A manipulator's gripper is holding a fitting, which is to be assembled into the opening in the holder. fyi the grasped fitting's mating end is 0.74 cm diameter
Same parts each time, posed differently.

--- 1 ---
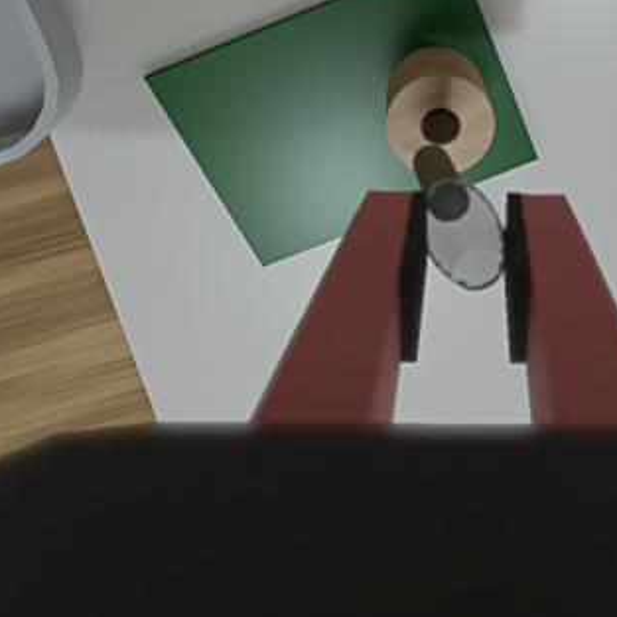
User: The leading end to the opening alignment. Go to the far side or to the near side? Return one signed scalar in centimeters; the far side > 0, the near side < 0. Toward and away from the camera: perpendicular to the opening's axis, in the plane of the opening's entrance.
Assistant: -0.27
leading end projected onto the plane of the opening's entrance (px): (428,140)

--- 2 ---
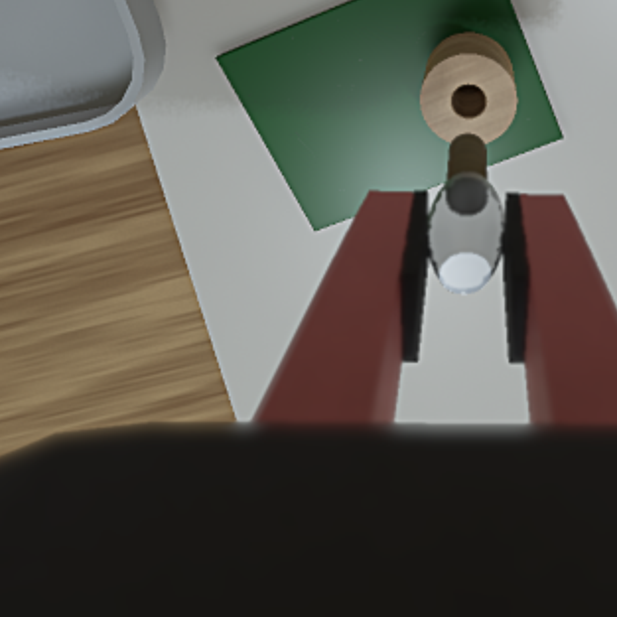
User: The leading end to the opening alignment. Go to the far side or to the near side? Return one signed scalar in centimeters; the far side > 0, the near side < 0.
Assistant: 0.00
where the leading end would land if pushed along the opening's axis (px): (468,101)

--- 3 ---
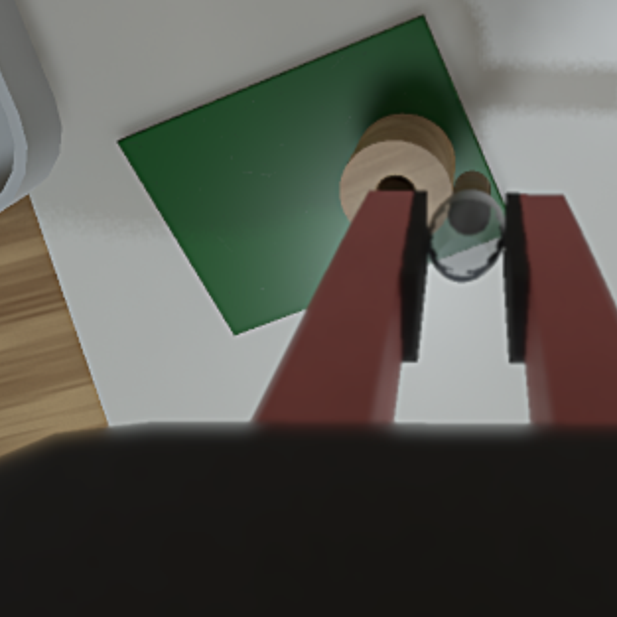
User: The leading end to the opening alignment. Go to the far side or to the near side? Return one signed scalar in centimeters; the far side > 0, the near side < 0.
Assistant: 0.41
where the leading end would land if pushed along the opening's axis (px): (472,187)

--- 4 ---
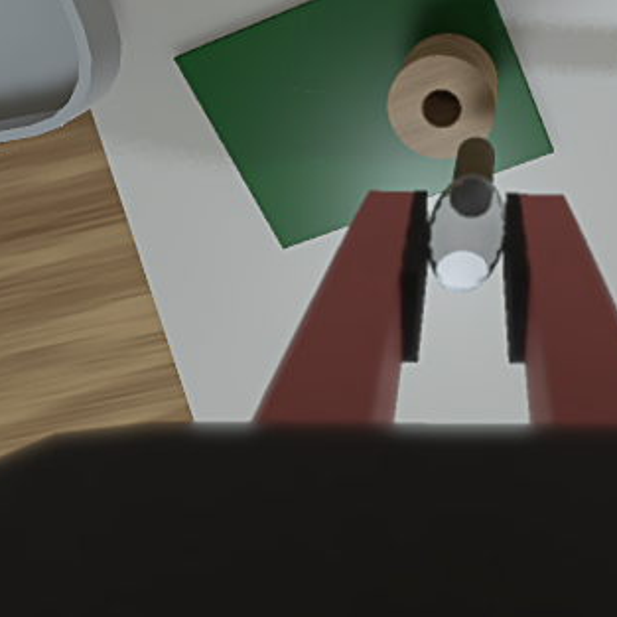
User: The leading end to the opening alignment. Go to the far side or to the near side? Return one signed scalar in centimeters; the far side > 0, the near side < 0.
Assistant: -0.39
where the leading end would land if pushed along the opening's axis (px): (478,133)

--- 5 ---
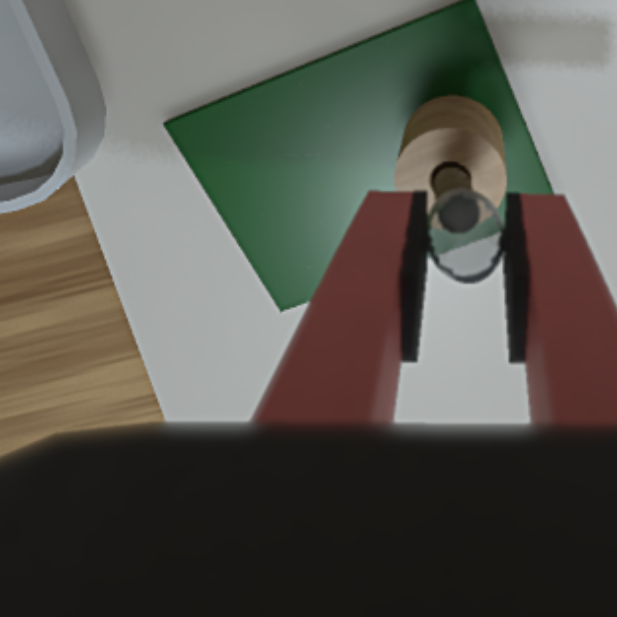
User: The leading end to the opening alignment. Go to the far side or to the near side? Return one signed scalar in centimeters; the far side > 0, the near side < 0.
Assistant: -0.01
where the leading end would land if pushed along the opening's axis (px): (451,181)

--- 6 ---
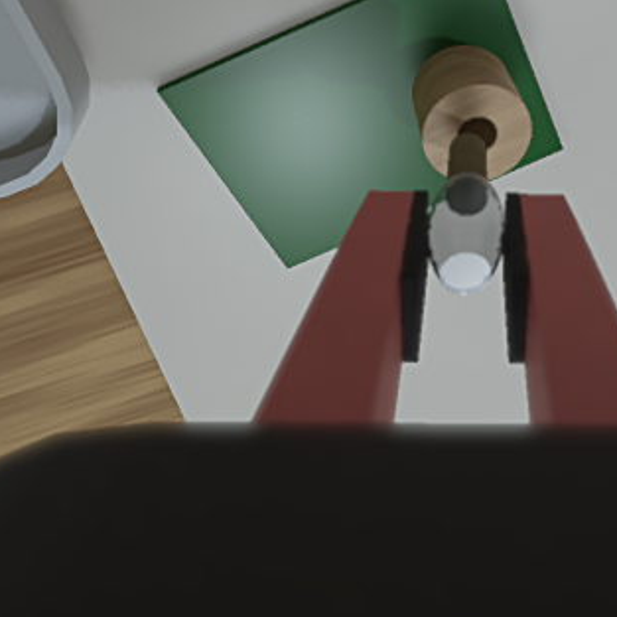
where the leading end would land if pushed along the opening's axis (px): (463,136)

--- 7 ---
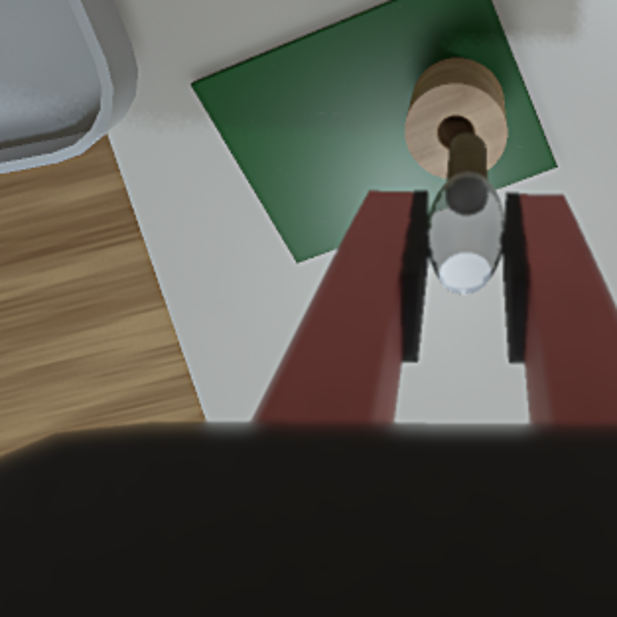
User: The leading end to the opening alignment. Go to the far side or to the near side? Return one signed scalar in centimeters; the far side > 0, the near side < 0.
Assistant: 0.35
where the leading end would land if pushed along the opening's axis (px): (468,118)

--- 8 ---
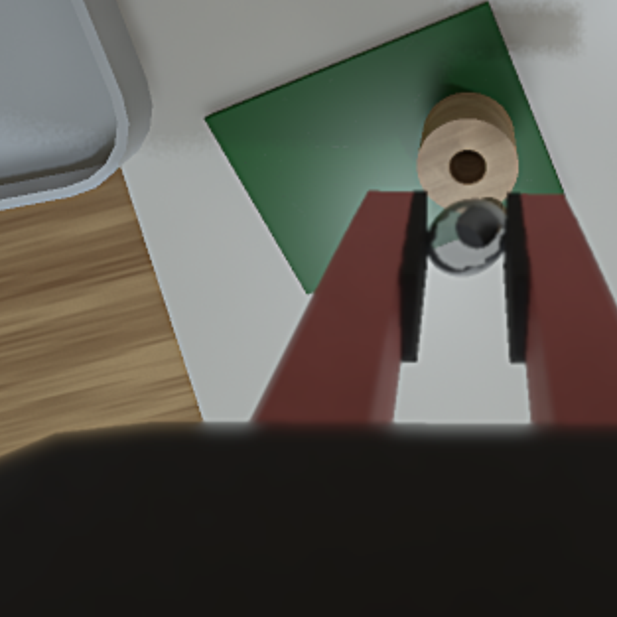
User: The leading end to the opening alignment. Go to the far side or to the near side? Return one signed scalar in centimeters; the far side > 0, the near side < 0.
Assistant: -0.26
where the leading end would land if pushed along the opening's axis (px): (487,178)
